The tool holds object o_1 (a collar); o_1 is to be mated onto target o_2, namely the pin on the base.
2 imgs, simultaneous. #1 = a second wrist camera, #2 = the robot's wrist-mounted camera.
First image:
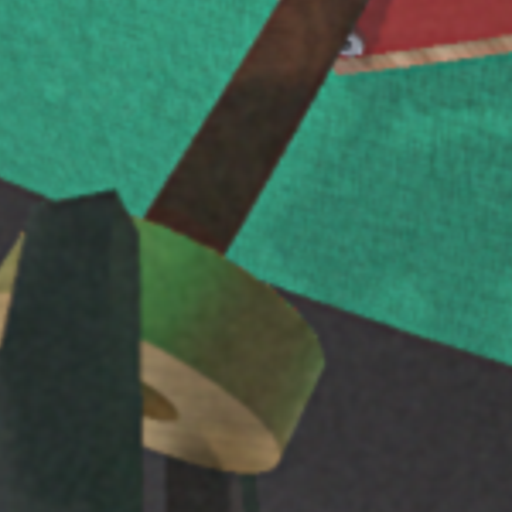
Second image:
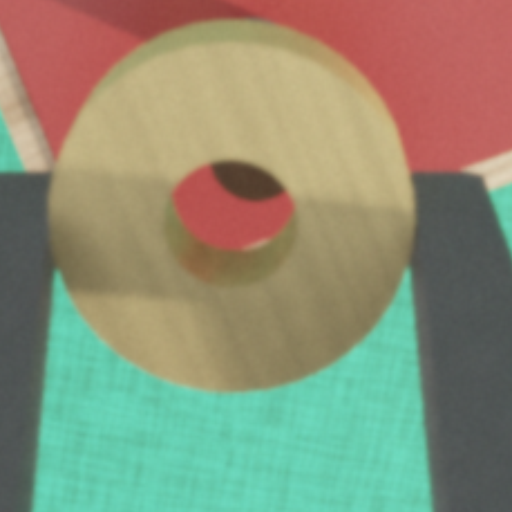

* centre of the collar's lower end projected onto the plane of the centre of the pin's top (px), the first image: [203, 251]
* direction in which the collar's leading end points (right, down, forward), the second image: [0.03, -0.33, 0.94]
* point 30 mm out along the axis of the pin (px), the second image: [256, 241]
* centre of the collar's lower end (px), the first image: [173, 302]
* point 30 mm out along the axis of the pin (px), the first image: [31, 474]
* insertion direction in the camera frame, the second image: [0.01, -0.30, 0.95]
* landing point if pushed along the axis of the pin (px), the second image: [235, 173]
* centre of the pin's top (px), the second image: [256, 156]
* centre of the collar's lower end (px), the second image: [234, 190]
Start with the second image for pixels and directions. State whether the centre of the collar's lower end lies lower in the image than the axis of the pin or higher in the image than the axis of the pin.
lower
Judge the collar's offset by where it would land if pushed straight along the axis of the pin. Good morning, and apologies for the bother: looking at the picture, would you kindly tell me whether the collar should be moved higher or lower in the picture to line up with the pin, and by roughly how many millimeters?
Higher, by 1.7 mm
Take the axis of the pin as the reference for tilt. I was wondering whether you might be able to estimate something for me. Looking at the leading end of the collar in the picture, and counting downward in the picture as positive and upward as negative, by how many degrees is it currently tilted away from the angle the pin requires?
-2°
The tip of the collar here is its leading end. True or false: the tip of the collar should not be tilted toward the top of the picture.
True
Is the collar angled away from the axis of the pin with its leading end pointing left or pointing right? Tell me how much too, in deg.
right, 1°
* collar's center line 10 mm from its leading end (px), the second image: [231, 221]
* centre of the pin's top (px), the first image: [184, 235]
